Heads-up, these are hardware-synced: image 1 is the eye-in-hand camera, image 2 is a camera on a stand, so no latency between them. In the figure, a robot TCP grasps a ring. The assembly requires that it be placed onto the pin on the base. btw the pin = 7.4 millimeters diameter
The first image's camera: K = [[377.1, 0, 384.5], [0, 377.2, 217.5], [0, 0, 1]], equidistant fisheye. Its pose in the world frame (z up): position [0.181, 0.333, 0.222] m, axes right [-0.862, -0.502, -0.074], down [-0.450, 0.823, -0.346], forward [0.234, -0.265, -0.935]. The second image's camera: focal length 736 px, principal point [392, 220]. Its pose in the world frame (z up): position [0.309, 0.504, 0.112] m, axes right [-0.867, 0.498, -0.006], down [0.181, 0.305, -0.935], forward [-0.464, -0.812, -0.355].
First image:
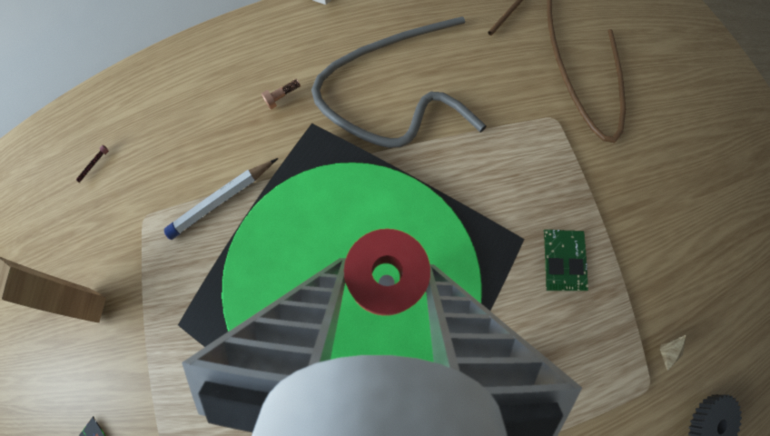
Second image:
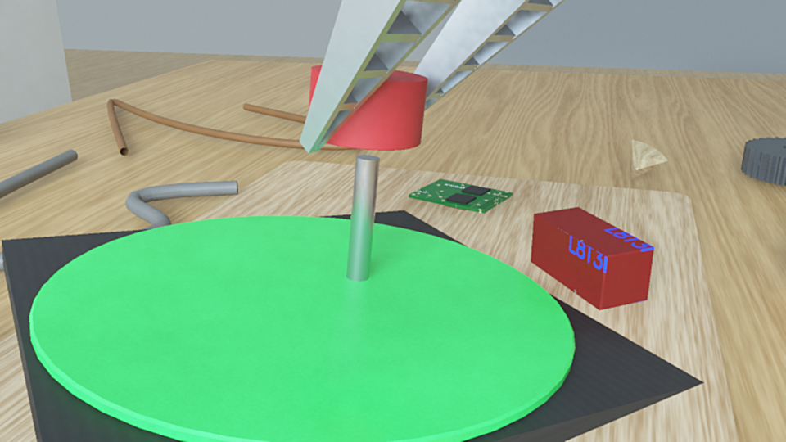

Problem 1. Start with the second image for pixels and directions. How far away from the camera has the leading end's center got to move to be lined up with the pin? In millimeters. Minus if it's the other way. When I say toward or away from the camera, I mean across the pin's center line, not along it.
-0.4

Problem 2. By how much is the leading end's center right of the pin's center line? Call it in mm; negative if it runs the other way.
-1.7

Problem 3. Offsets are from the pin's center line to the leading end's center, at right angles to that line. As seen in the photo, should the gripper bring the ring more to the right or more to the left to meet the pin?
It should bring it more to the right.
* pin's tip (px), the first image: [386, 282]
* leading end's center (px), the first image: [385, 277]
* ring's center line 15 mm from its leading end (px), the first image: [387, 272]
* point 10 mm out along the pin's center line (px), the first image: [387, 279]
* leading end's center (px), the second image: [364, 137]
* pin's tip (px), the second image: [368, 157]
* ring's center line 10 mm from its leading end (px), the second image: [367, 105]
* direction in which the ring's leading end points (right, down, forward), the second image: [-0.10, 0.95, 0.30]
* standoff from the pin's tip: 6.0 mm
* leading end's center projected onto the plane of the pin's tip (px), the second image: [362, 156]
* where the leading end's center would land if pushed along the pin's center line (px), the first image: [385, 278]
